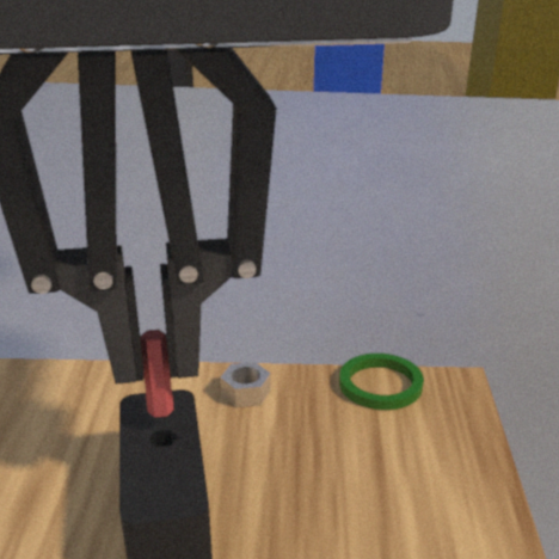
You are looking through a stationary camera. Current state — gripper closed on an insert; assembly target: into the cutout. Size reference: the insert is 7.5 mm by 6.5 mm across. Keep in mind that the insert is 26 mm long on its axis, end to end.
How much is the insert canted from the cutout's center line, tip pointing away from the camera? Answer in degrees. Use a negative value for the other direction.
-4
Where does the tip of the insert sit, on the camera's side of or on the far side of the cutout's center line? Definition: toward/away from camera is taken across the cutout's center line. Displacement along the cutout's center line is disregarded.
far side
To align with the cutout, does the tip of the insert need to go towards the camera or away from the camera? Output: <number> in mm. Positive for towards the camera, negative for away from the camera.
+4.8
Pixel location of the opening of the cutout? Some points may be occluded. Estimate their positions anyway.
(163, 438)
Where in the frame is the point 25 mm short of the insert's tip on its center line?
(153, 336)
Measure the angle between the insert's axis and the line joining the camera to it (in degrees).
57°
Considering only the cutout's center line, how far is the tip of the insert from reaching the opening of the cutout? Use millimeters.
6.4 mm
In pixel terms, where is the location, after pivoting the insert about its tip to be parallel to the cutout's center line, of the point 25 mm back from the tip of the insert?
(153, 340)
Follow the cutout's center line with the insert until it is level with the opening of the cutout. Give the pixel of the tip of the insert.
(162, 428)
